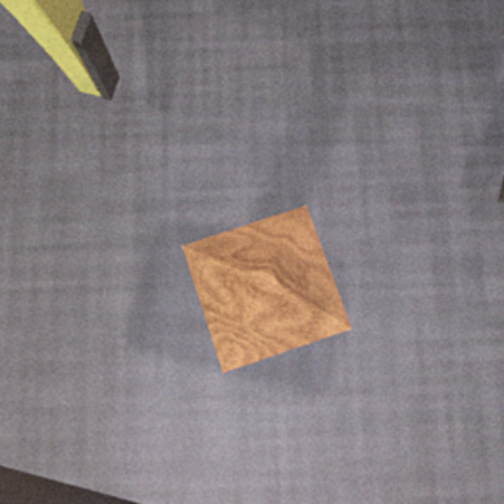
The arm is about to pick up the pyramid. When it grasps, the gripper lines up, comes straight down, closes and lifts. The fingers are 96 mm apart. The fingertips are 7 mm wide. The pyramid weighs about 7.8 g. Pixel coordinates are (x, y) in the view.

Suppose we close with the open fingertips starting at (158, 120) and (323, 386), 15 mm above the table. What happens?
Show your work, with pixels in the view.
Way in: clear.
The fingers overlap it by 5 mm from their tips.
They meet a corner or a slope.
That's too steep for friction to hold.
Answer: It slips out of the fingers as they lift.
